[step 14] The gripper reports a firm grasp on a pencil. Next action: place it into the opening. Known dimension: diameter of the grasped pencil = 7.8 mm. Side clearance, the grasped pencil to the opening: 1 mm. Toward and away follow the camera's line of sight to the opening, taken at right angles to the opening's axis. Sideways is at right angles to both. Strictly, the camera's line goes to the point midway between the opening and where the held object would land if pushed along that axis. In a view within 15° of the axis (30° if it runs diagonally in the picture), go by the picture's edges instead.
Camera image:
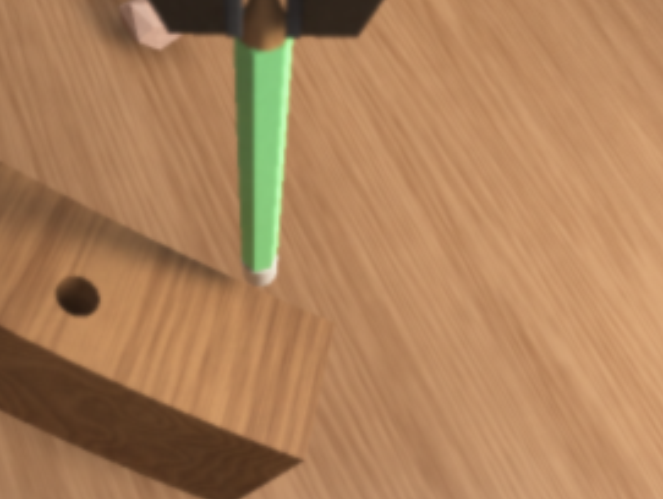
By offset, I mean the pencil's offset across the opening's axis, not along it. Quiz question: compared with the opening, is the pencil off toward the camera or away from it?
Away from it

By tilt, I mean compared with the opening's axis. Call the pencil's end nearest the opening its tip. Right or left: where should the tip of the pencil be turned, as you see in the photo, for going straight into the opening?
left

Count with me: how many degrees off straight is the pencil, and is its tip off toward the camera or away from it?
24 degrees, away from the camera.

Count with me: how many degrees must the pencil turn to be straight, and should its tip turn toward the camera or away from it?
24 degrees, toward the camera.

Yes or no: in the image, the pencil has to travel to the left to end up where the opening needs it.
Yes
